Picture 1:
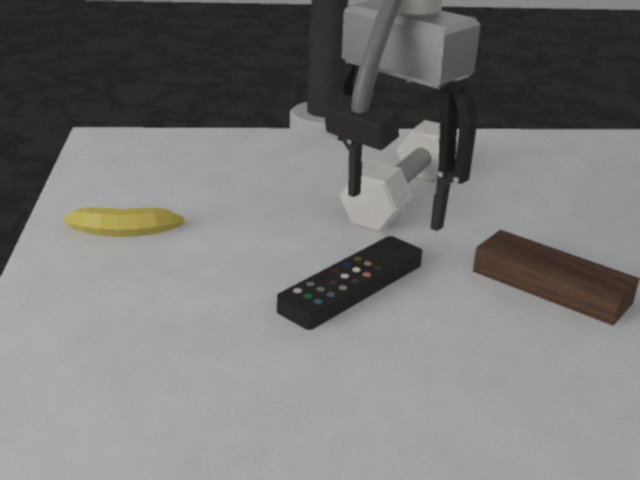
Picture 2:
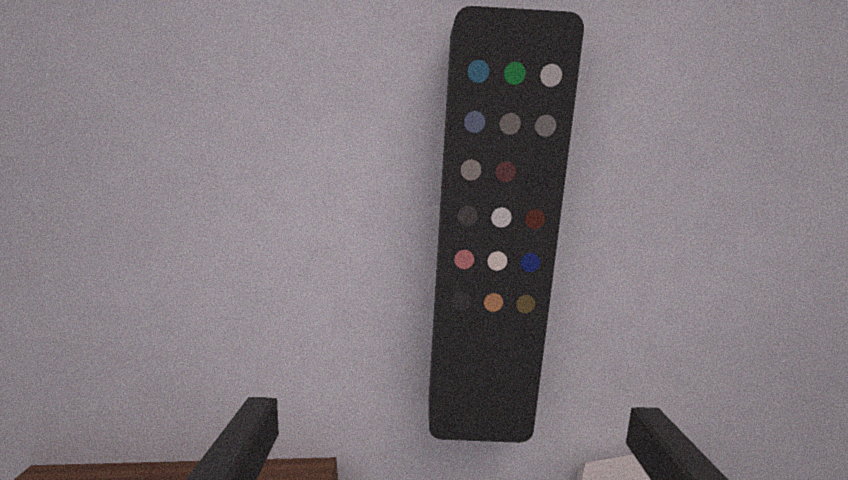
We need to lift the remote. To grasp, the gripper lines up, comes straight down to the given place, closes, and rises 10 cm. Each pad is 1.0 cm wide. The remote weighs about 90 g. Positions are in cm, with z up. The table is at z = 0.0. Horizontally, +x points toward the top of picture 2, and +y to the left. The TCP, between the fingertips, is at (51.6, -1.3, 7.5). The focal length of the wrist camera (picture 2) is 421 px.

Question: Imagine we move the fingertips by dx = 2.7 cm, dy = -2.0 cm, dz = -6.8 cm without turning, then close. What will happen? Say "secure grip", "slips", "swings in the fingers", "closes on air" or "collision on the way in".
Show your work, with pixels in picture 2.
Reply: Open fingertips: (383, 240) and (601, 247)
Their height above the table: 0.7 cm
Way in: clear.
The fingers overlap it by 1.0 cm from their tips.
Width at the pads: 4.1 cm
Once gripped, the pads press on it head-on.
Weight: about 90 g
Center of mass: (494, 244), 0.1 cm horizontally from the middle of where it's gripped
The pads can hold that.
Answer: secure grip

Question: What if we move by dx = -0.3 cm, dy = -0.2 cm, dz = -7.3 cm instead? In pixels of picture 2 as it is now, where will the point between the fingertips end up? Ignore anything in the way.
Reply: (444, 311)

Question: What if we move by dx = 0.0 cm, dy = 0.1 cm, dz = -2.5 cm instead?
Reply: (445, 367)

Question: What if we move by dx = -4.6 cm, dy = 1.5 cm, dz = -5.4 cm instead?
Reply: (401, 435)

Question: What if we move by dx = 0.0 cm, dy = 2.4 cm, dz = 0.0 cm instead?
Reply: (354, 420)
